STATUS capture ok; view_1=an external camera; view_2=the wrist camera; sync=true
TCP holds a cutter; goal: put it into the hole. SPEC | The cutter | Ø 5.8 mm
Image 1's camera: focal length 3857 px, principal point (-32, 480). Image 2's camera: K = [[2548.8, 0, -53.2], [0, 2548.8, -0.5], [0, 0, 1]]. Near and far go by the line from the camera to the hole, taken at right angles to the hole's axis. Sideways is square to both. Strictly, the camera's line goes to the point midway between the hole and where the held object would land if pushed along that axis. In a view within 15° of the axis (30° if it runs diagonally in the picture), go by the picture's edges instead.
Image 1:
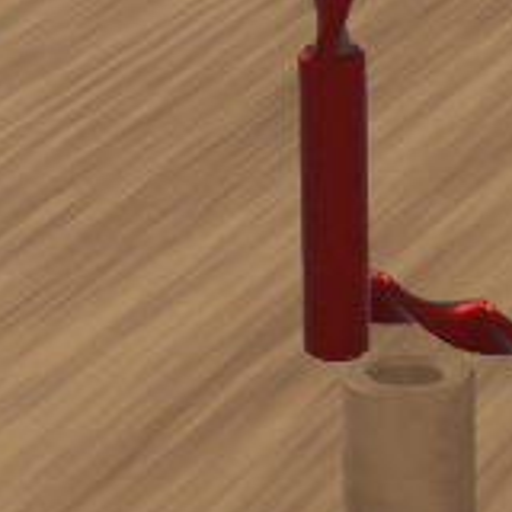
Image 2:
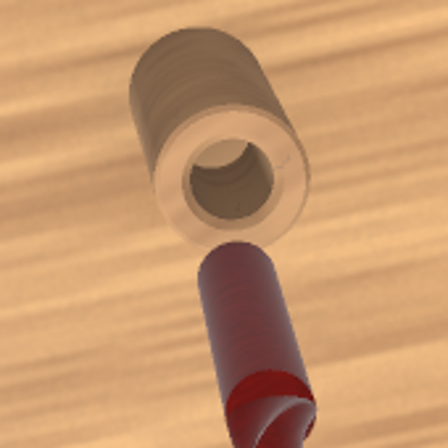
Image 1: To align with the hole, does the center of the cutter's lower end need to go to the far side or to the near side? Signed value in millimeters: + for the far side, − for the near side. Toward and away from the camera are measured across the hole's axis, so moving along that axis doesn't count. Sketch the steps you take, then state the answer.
Image 1: leading end at (336, 353), hole at (408, 370)
Image 2: leading end at (236, 276), hole at (232, 181)
Let g be the gap along the axis, d the offset away from image 1's camera, and s the offset to the right in image 1
s ≈ -6.1 mm
In image 1 it looks 1.5 mm out along the axis: 0.93 g + 0.36 d = 1.5
In image 2 it looks -2.4 mm across the axis (right is positive): -0.98 d - 0.2 s = -2.4
Solving: g = 0.2 mm, d = 3.7 mm
Final answer: -3.7
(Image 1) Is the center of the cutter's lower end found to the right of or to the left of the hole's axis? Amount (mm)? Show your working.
Leading end at (336, 353), hole at (408, 370)
Gap along the axis ≈ 0.2 mm
Pushed straight in, it lands at (336, 355)
Its miss has a component of 71.4 px left
Scale that way ≈ 11.73 px/mm
Offset = 71.4 / 11.73 = 6.1 mm
Final answer: left, 6.1 mm
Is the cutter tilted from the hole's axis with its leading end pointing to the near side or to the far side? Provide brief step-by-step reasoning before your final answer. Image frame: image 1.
If it were straight, the cutter would be seen about 69° from end-on
It's seen about 71° from end-on
Its rear end leans 71 - 69 = 2° to the far side, so its leading end points to the near side
Final answer: near side
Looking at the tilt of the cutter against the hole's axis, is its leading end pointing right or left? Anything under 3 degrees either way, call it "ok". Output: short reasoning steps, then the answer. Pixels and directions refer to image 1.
Leading end at (336, 353)
20 mm back along its center line: (333, 128)
If it were straight, that would be at (333, 131)
The difference has a component of 0.1 px left
At about 11.91 px/mm, that's 0.1 / 11.91 = 0.0 mm
Its rear end leans asin(0.0 / 20) = 0° that way
Final answer: ok
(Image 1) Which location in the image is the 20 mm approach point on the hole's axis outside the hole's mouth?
(406, 145)
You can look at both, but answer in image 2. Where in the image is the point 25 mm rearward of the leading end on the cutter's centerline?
(268, 404)
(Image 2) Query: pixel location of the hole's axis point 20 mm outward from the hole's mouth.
(266, 264)
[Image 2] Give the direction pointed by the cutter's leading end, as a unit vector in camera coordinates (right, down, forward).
[0.03, -0.22, 0.98]
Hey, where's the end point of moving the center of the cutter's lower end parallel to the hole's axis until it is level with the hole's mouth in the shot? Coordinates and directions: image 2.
(235, 275)
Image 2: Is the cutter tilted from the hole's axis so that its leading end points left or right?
right
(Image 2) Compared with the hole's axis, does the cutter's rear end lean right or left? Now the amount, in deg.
left, 2 degrees
